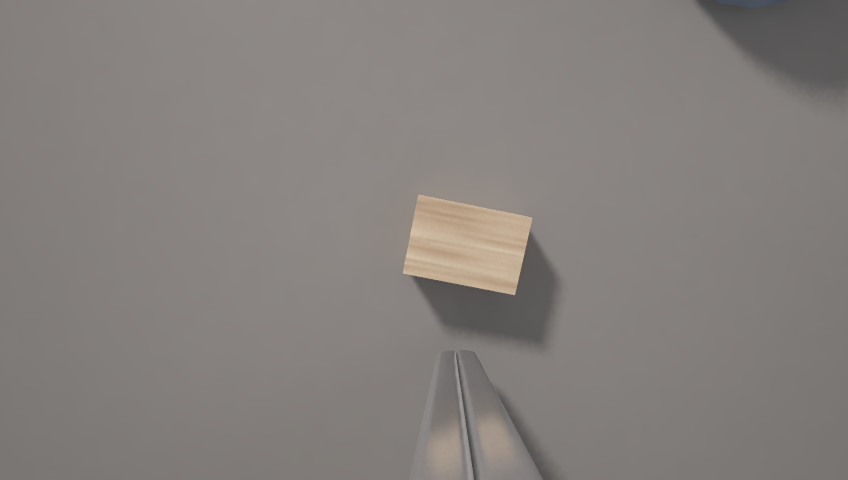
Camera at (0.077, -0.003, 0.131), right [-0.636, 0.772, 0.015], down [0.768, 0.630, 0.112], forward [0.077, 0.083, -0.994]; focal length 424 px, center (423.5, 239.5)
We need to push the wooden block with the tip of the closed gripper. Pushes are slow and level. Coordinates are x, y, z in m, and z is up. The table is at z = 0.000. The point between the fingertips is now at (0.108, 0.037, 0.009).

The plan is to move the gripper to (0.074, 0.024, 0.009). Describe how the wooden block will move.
It slides, and turns counterclockwise by about 35° (seen from above).
